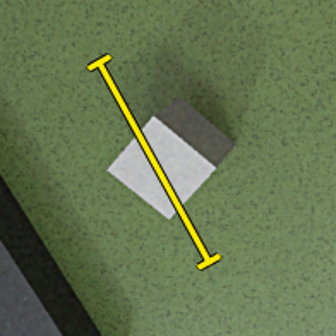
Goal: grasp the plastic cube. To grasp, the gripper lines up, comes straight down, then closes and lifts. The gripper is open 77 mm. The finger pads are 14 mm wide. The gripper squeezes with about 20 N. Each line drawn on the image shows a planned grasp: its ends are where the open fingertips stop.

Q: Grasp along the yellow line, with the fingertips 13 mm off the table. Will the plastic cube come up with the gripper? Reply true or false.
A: true
